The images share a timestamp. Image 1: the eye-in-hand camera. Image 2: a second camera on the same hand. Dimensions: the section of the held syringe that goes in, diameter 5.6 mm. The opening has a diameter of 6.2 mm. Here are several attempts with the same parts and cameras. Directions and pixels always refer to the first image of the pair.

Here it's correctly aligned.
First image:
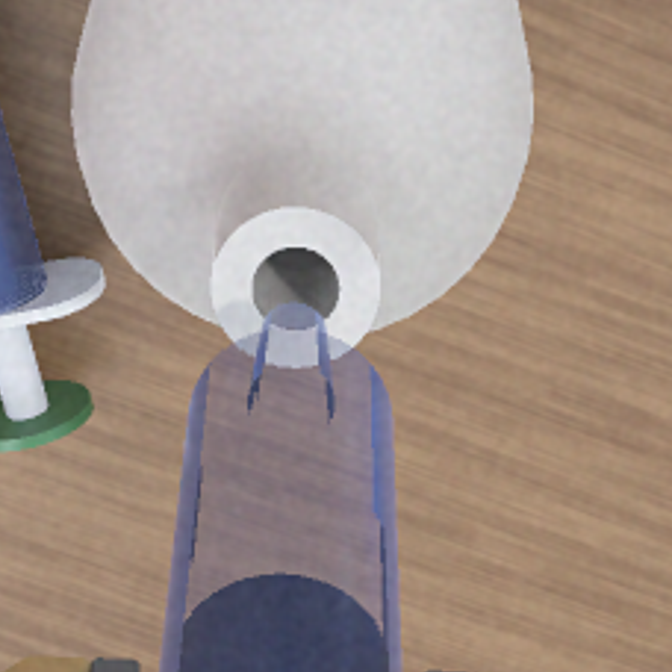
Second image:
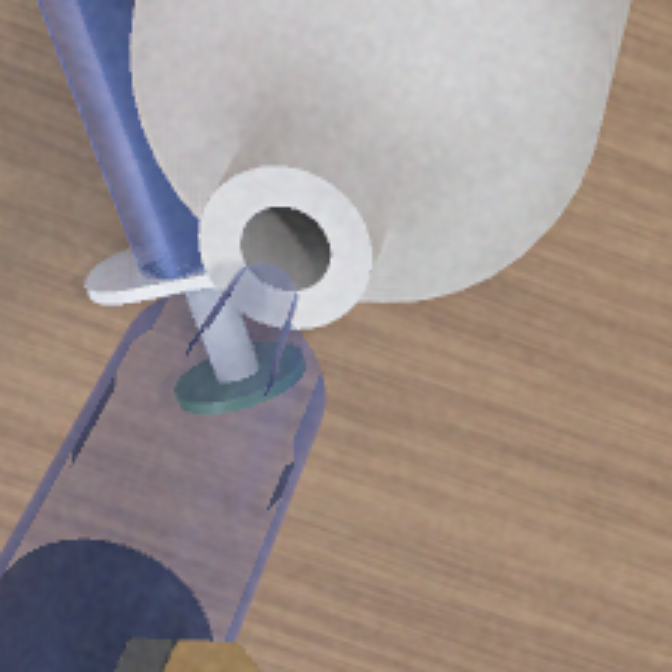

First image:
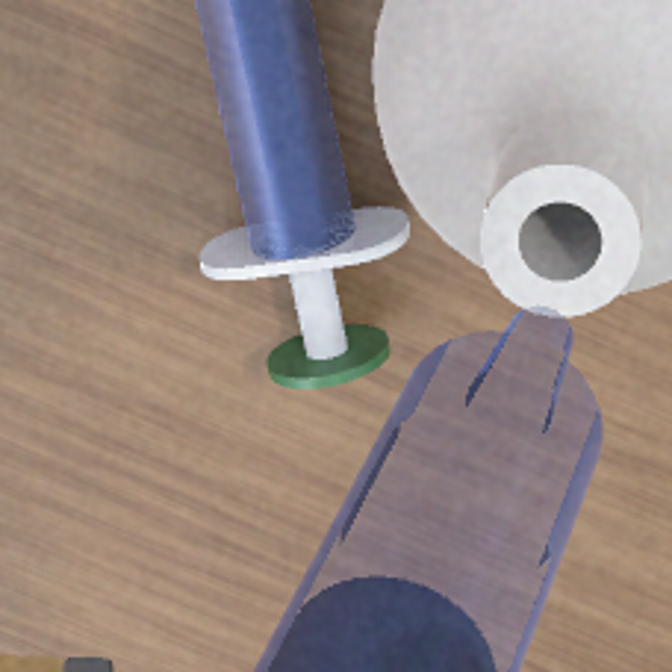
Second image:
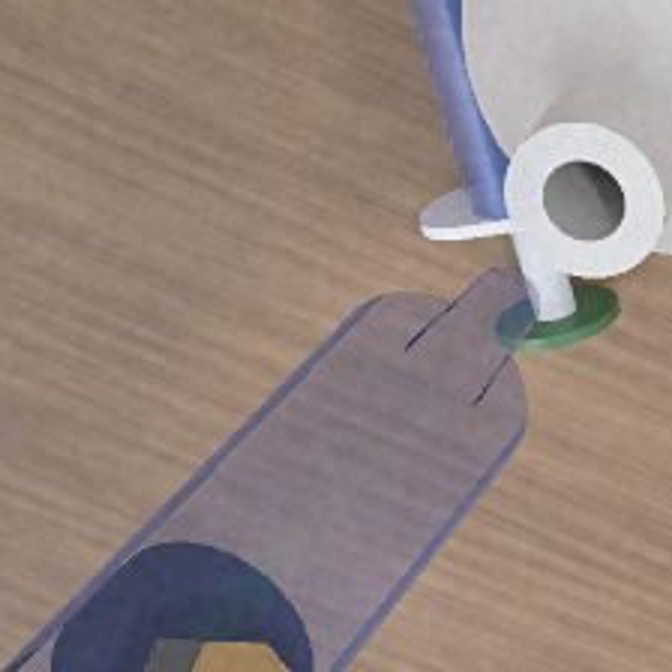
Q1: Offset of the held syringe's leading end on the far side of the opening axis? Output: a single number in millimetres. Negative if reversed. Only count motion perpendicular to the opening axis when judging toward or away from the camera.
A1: -2

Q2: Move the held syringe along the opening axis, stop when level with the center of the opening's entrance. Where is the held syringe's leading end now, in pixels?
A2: (564, 215)

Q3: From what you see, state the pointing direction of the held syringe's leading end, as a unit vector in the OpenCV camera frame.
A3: [0.25, -0.56, 0.79]

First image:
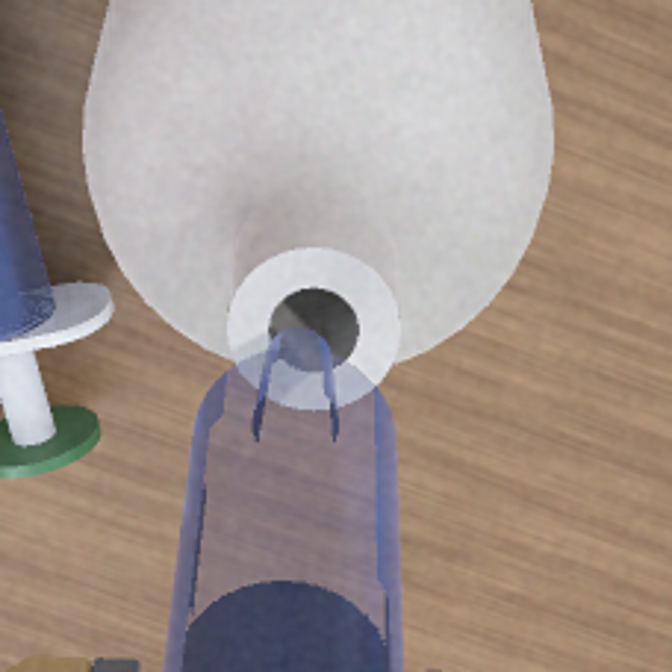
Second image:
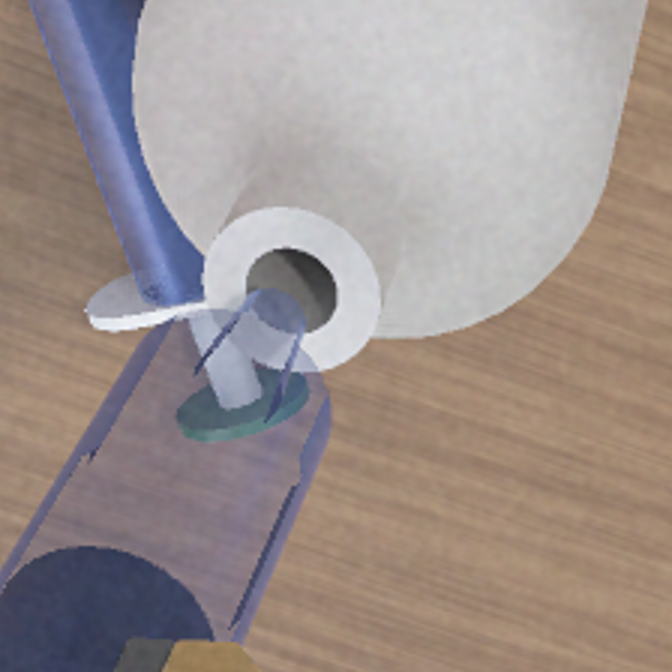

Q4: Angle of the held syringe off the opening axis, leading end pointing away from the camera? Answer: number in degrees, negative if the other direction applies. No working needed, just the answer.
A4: 2

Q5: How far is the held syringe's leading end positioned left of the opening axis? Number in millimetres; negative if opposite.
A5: 1

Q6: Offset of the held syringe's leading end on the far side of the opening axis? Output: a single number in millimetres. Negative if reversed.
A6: 1

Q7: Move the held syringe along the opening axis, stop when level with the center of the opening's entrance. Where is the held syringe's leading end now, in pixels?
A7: (299, 344)

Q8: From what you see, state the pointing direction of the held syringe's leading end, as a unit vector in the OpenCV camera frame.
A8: [0.02, -0.55, 0.84]

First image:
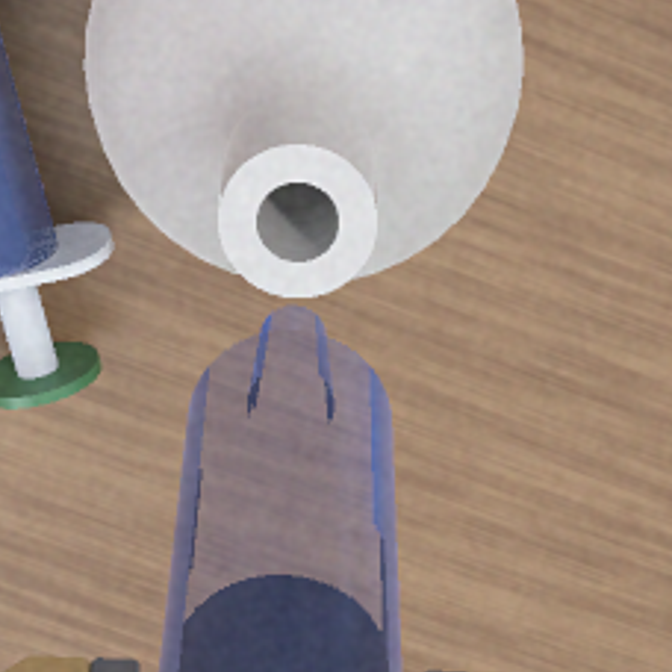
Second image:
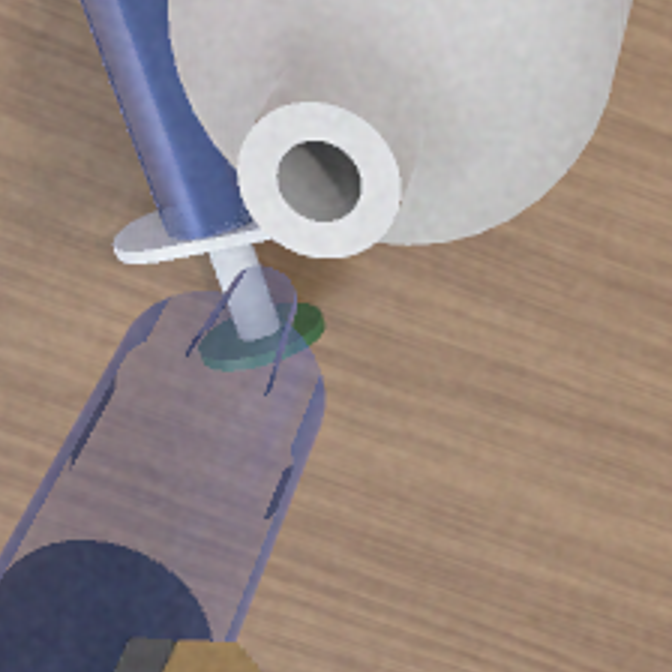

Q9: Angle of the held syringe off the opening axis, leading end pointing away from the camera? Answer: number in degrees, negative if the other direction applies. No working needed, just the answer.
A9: 0

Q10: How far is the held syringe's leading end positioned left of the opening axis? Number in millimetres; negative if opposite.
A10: 0

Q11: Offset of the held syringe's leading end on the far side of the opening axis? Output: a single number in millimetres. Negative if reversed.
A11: 0

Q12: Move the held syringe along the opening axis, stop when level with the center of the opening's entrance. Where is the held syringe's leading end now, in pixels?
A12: (297, 222)

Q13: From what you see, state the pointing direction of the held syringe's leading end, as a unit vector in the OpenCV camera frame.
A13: [0.01, -0.57, 0.82]
